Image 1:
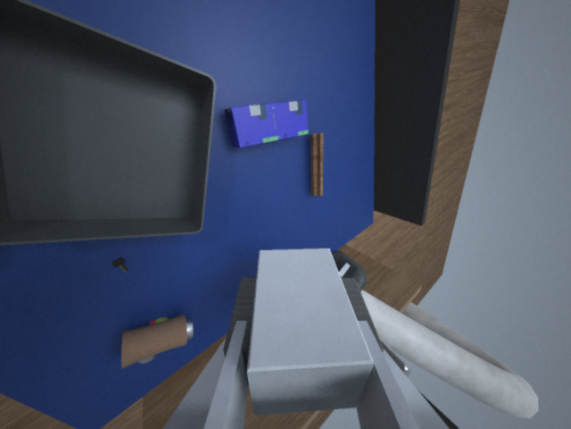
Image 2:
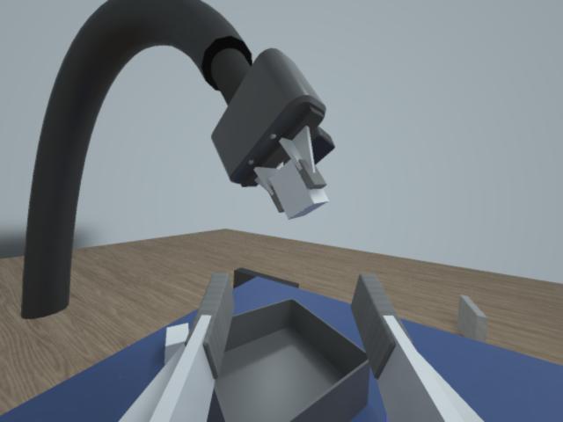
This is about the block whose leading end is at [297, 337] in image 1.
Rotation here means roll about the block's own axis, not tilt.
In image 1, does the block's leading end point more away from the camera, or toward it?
Away
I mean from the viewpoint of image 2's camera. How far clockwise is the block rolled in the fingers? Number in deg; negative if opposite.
+3.1
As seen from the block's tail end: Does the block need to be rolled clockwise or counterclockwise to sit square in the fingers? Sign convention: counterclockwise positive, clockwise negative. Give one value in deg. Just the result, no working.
-3.1
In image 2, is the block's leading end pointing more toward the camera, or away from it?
Toward
